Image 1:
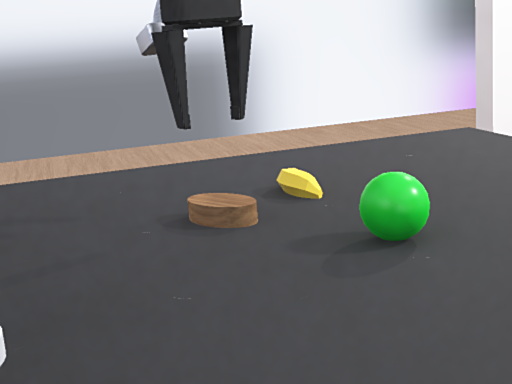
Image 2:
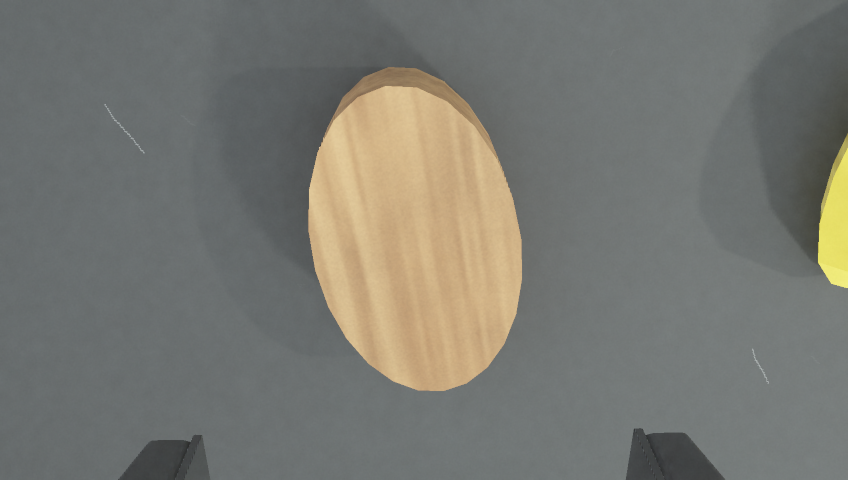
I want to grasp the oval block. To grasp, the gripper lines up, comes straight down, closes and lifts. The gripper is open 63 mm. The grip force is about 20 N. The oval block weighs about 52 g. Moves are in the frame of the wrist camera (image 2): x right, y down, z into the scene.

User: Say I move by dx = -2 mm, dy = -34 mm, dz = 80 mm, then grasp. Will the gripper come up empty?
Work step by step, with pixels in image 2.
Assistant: Open fingertips: [295, 242] and [531, 239]
Their height above the table: 18 mm
Way in: clear.
The fingers overlap it by 4 mm from their tips.
Width at the pads: 55 mm
Once gripped, the pads press on it head-on.
Weight: about 52 g
Center of mass: [417, 236], 2 mm horizontally from the middle of where it's gripped
The pads can hold that.
Answer: No.

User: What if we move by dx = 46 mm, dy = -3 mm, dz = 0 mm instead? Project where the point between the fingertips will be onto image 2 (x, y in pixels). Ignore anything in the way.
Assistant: [720, 446]
